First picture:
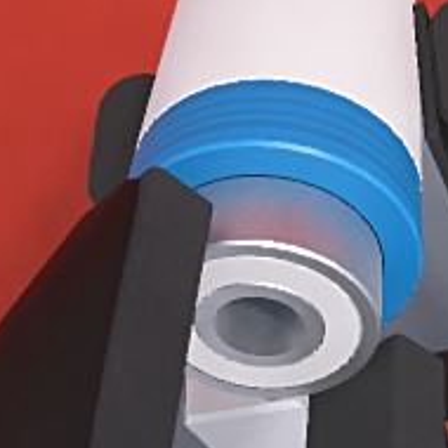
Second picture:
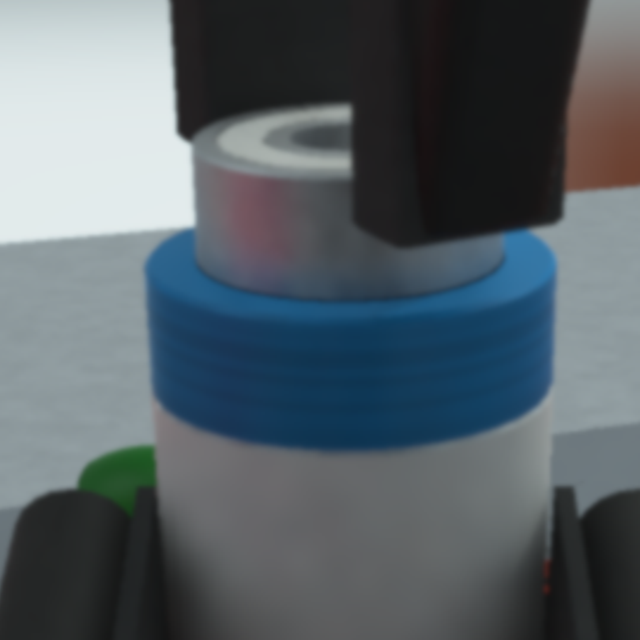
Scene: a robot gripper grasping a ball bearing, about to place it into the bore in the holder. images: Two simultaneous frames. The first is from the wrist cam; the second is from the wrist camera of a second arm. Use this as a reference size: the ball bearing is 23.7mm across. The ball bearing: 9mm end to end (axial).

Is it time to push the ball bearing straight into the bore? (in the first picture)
Yes. It's lined up and straight, so slide it straight in.
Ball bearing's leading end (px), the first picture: (266, 261)
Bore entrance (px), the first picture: (267, 260)
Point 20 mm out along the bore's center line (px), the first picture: (248, 417)
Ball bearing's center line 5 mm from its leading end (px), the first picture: (262, 297)
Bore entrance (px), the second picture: (350, 254)
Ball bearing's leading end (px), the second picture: (349, 253)
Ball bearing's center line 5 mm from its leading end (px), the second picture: (348, 188)
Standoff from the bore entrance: 0 mm
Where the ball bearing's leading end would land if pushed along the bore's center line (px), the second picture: (349, 254)
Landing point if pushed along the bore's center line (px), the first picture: (267, 260)
